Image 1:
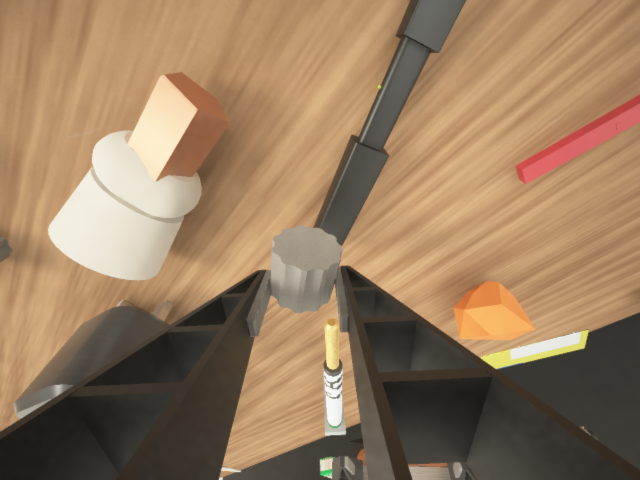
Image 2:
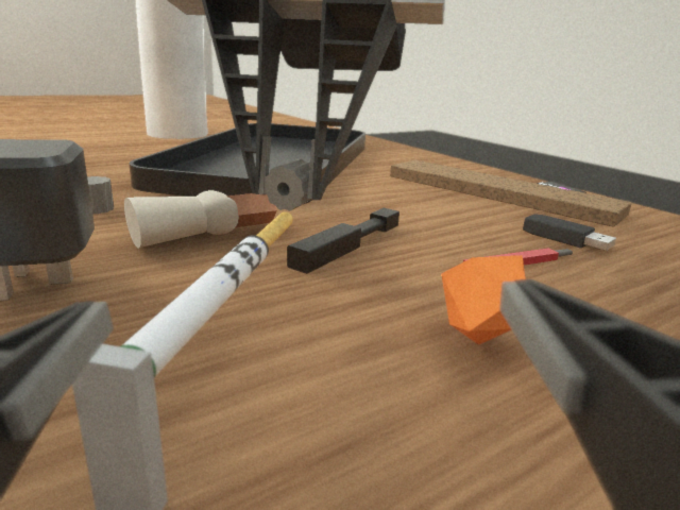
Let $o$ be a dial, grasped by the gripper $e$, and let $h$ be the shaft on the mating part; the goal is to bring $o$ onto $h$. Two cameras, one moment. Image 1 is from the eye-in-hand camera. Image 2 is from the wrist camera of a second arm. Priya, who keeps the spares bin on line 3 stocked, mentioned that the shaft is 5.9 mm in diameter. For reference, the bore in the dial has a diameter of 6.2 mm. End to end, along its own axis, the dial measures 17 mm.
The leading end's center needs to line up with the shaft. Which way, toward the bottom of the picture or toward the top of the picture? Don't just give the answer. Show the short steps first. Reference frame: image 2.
Leading end at x=283, y=189, shaft at x=286, y=218
Gap along the axis ≈ 25.5 mm
Pushed straight on, it lands at x=263, y=204
Its miss has a component of 12.1 px toward the top of the picture
Scale that way ≈ 2.47 px/mm
Offset = 12.1 / 2.47 = 4.9 mm
So: down
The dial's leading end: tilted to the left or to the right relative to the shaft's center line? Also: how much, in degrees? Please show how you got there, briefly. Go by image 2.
Leading end at x=283, y=189
10 mm back along its center line: x=294, y=183
If it were straight, that would be at x=290, y=183
The difference has a component of 4.2 px to the right
At about 2.12 px/mm, that's 4.2 / 2.12 = 2.0 mm
Its tail end leans asin(2.0 / 10) = 12° that way, so its leading end points to the left
So: 12° left
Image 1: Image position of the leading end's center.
x=301, y=287
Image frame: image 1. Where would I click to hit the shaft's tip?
x=331, y=322
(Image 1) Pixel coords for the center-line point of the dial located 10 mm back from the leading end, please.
x=304, y=265
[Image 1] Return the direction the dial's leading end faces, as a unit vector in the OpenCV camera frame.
[-0.15, 0.76, 0.63]
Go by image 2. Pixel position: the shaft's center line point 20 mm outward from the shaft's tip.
x=300, y=204
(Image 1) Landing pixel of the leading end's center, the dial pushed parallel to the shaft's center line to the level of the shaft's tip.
x=307, y=333
